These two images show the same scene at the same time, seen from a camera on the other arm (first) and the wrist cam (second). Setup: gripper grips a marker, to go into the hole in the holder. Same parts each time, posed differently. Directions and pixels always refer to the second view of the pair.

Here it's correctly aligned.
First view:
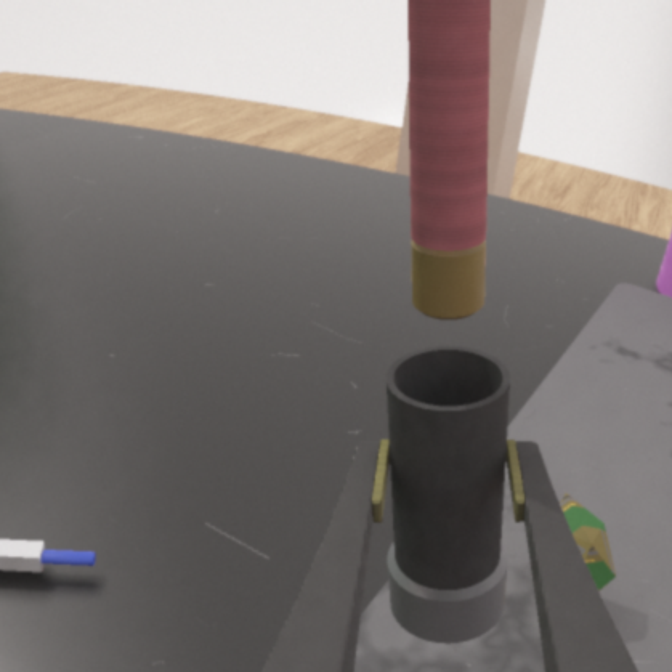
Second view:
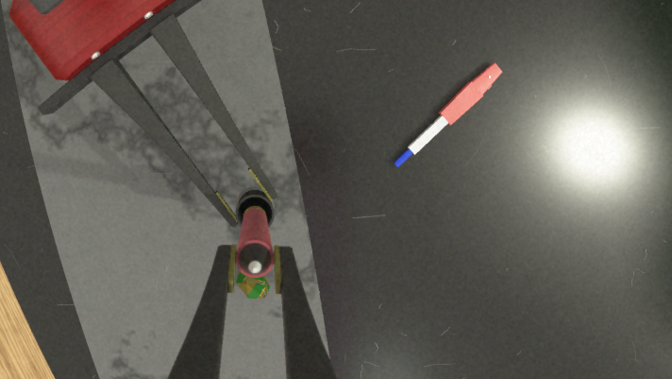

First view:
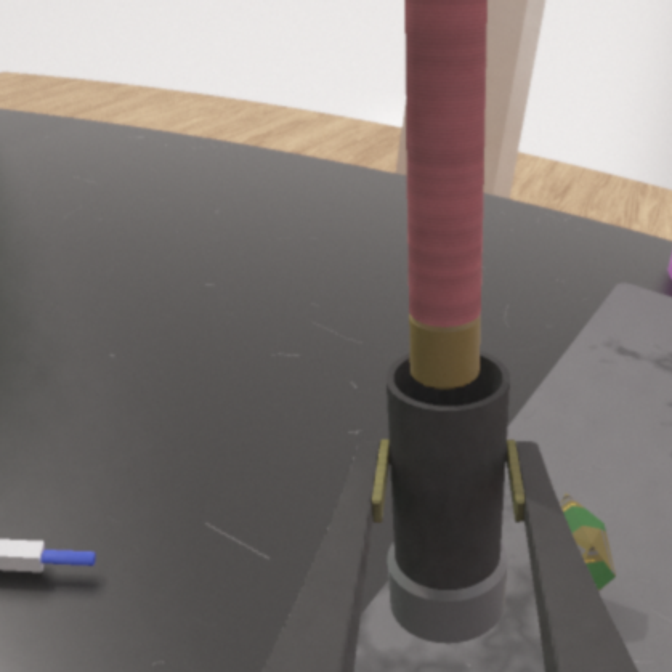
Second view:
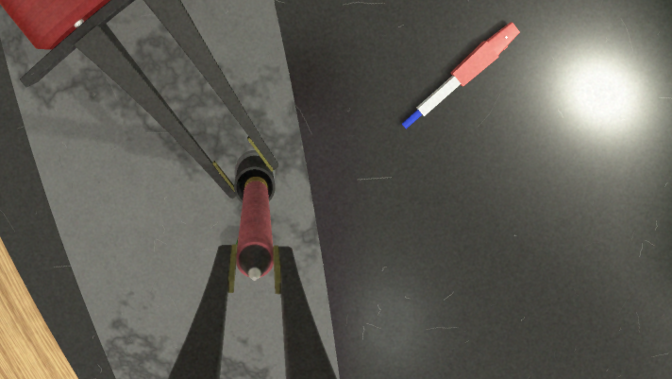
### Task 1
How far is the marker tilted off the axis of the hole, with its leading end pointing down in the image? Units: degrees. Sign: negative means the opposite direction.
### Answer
0
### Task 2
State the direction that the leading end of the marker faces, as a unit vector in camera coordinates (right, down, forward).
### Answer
[0.04, -0.29, 0.96]

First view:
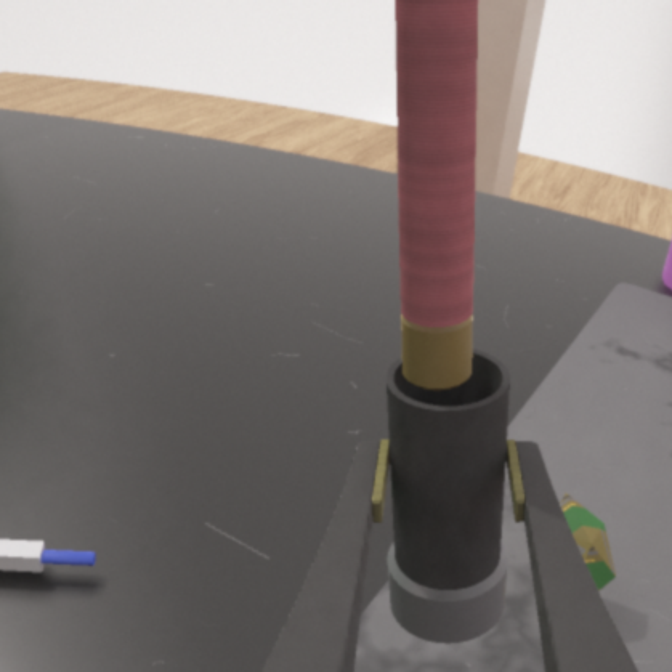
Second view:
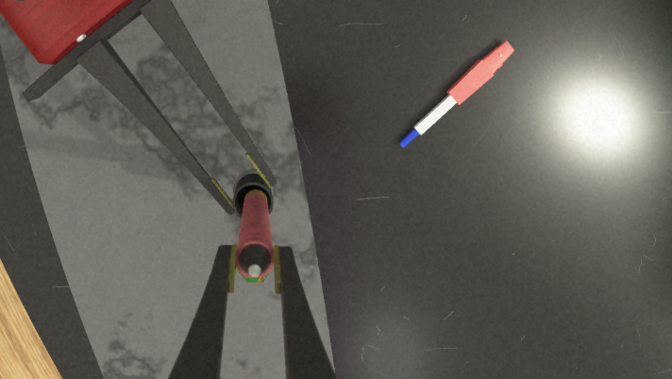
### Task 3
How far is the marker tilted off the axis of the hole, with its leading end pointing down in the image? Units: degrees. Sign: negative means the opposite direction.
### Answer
0
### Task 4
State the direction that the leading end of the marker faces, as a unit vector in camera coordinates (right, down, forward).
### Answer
[0.04, -0.23, 0.97]
